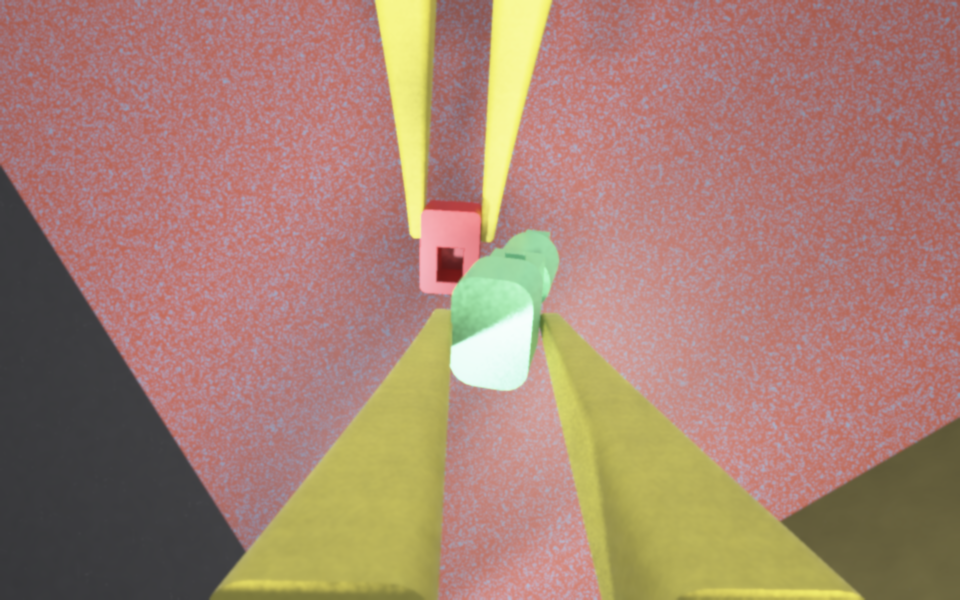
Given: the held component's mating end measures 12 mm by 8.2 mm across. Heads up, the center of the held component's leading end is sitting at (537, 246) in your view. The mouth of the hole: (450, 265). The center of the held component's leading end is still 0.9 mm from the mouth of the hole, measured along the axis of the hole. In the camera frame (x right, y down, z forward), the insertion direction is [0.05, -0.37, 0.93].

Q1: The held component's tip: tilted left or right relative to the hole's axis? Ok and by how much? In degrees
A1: right, 11°

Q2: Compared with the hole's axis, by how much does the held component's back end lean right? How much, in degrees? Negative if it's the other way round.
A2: -11

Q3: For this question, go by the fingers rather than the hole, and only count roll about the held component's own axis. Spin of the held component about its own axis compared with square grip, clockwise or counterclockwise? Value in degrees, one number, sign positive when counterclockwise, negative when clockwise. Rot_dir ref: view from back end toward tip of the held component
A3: 0

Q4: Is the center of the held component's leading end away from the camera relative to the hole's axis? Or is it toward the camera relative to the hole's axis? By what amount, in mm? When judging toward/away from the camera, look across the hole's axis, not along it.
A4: toward, 10.4 mm

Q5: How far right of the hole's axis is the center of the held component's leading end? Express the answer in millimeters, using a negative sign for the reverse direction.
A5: 30.9

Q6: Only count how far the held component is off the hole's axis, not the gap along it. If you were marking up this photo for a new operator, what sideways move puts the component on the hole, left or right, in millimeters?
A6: Left, 30.9 mm
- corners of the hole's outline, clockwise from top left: (437, 247), (463, 248), (462, 283), (436, 281)
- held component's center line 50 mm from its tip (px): (511, 295)
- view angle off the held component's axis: 18°
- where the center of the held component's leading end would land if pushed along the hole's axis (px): (537, 245)
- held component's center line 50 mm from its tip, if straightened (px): (545, 297)
